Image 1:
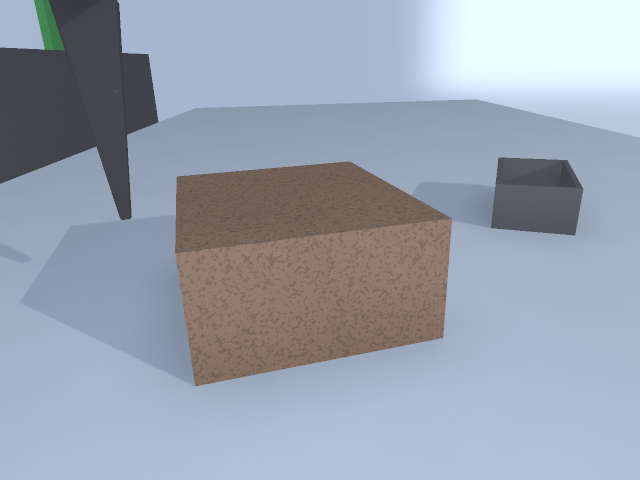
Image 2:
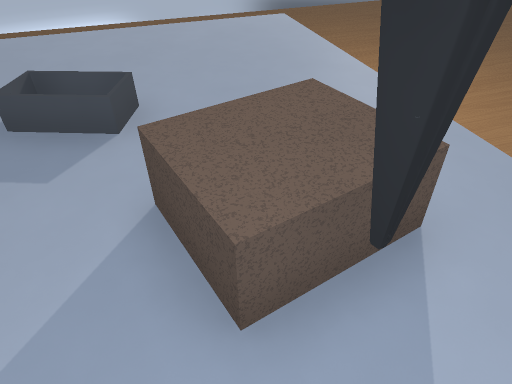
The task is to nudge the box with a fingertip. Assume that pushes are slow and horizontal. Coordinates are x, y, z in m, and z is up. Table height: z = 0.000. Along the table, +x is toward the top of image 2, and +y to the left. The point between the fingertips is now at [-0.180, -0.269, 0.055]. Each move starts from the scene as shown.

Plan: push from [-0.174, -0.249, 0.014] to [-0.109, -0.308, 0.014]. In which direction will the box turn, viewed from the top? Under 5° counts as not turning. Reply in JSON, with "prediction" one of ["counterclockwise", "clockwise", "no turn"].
{"prediction": "counterclockwise"}

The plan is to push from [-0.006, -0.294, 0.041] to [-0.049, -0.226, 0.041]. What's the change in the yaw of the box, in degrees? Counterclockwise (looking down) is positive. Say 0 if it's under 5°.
20

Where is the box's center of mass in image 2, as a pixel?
[284, 178]

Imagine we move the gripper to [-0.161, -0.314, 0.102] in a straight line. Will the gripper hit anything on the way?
No.

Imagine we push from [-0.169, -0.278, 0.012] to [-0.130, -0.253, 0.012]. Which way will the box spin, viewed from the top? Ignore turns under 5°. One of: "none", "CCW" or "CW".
none

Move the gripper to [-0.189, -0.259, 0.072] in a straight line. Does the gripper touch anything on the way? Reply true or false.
false

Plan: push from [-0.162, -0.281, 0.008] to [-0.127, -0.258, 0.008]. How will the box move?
It slides along with almost no turn.

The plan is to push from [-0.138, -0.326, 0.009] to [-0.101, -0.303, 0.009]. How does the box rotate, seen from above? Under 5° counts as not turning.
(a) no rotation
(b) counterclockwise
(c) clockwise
b

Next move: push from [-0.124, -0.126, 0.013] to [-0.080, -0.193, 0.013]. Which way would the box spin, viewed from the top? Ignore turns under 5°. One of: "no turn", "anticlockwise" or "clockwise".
clockwise

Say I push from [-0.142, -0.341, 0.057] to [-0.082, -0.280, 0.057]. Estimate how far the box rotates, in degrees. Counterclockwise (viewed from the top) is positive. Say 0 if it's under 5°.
21

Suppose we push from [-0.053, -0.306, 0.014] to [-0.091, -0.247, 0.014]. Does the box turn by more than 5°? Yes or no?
No

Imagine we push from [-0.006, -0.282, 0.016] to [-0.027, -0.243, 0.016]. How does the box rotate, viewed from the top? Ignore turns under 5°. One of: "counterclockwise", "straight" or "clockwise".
counterclockwise

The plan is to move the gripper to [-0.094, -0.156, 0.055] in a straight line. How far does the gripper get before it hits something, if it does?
About 0.025 m
